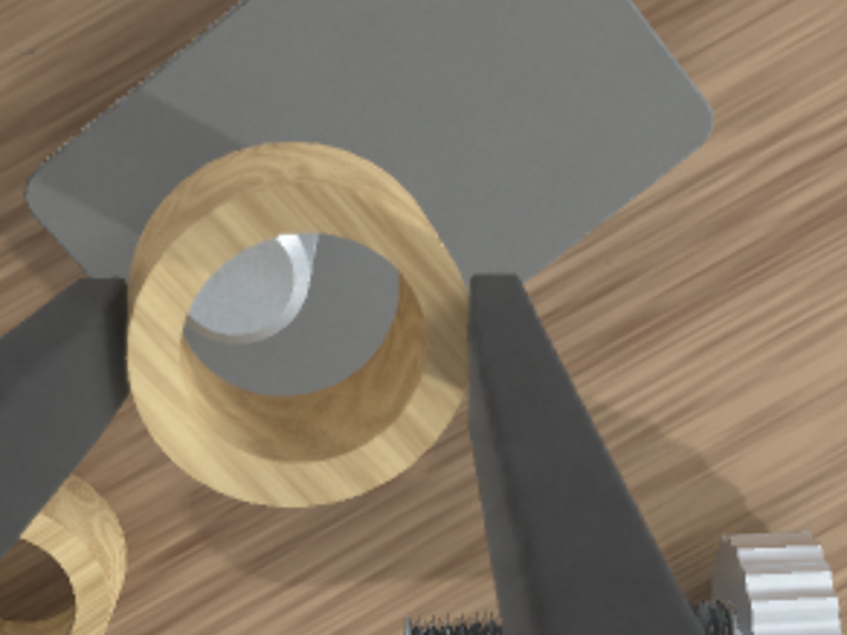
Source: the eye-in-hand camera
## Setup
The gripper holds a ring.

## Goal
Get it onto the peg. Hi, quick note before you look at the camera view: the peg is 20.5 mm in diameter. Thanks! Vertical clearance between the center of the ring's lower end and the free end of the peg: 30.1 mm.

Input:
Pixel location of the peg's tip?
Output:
(234, 278)
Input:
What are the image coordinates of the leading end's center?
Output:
(289, 293)
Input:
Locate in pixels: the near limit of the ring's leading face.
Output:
(333, 146)
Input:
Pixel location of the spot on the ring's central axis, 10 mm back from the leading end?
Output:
(297, 321)
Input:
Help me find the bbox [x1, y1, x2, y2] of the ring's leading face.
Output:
[128, 141, 442, 435]
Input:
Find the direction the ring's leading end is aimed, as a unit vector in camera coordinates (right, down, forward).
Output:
[-0.25, -0.29, 0.92]
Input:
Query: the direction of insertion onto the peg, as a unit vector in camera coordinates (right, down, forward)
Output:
[-0.09, -0.24, 0.97]
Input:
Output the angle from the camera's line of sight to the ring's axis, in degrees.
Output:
20.0
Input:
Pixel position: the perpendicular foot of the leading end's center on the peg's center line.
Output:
(209, 347)
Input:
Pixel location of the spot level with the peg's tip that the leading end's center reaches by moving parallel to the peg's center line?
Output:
(303, 231)
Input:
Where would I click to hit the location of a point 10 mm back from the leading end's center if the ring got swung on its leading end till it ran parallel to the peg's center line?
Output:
(283, 318)
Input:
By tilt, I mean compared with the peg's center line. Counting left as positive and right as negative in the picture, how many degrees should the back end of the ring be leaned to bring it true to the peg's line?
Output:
9.4°
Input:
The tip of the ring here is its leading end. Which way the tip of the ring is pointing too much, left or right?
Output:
It points too much to the left.
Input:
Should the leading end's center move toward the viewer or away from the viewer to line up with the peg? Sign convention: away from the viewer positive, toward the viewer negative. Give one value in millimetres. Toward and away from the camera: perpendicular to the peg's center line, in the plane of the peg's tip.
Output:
9.2
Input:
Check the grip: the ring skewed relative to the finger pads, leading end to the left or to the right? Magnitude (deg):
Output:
12.7° left
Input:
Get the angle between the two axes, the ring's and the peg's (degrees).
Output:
9.4
